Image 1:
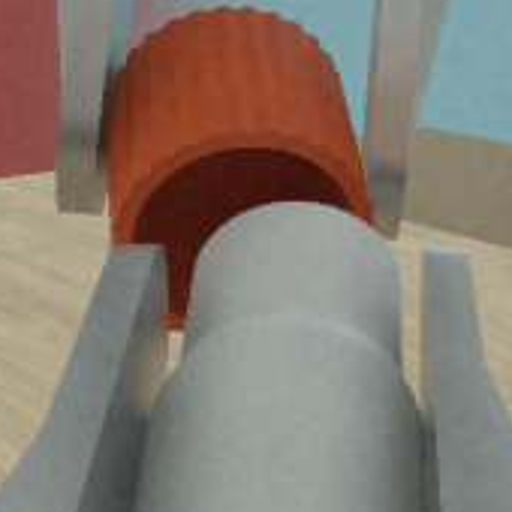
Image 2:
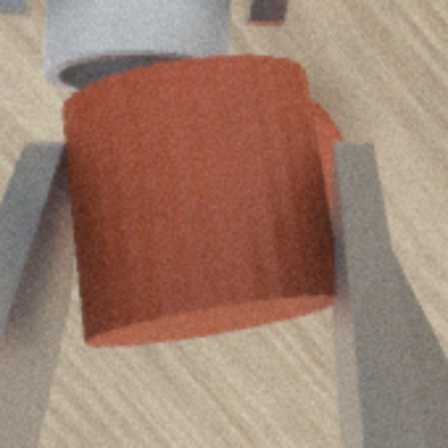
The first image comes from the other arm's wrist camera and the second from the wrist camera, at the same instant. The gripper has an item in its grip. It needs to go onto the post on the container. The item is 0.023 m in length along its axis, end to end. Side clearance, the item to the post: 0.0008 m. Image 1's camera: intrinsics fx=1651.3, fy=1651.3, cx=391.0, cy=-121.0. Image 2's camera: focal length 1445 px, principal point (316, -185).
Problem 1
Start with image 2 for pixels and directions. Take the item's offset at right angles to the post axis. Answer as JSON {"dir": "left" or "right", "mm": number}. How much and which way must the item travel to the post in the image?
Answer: {"dir": "left", "mm": 5.1}
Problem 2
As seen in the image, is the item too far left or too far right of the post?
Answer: Too far right
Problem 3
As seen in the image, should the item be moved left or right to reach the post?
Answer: Left
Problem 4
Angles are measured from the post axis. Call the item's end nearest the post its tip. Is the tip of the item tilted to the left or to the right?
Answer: The tip is tilted to the left.
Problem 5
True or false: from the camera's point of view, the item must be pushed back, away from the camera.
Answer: True
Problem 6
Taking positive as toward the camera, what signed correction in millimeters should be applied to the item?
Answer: -3.4 mm
